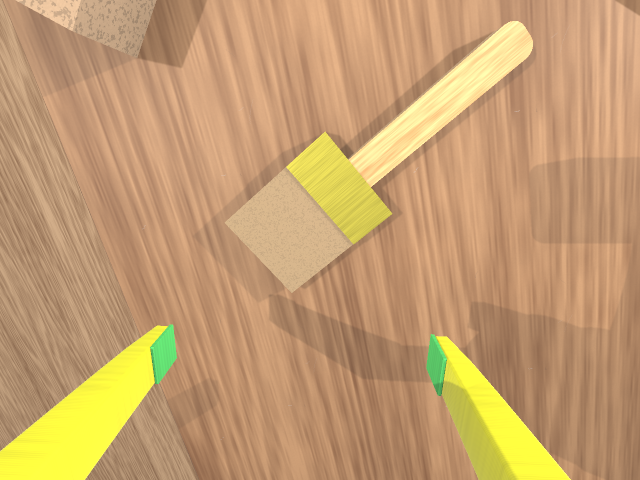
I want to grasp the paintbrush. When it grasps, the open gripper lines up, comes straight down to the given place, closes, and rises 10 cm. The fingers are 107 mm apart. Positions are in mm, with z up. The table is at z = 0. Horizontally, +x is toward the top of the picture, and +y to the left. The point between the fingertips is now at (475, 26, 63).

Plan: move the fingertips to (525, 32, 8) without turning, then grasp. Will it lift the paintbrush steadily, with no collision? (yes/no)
yes
